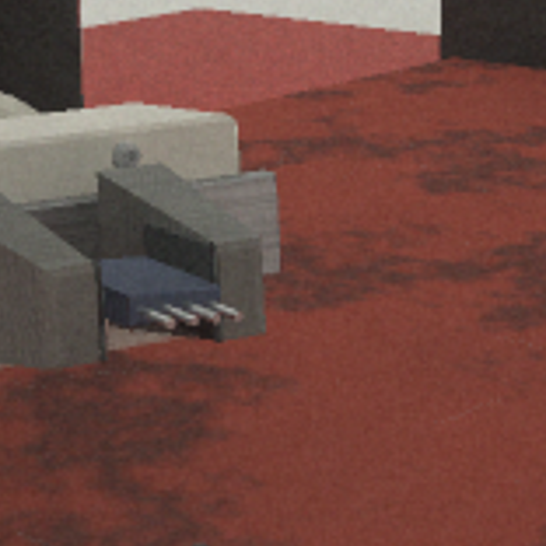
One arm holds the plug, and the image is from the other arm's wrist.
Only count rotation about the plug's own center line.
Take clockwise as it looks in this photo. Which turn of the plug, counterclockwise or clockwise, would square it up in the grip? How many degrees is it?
Counterclockwise, 5 degrees
